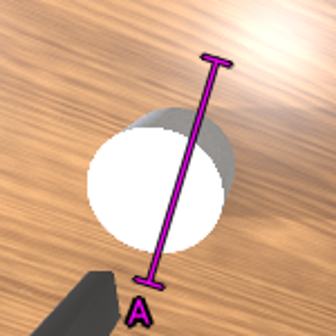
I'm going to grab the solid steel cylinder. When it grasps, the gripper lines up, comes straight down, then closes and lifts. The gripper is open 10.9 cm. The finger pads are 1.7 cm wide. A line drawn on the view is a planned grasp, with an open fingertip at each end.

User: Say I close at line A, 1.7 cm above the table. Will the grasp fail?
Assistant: No.
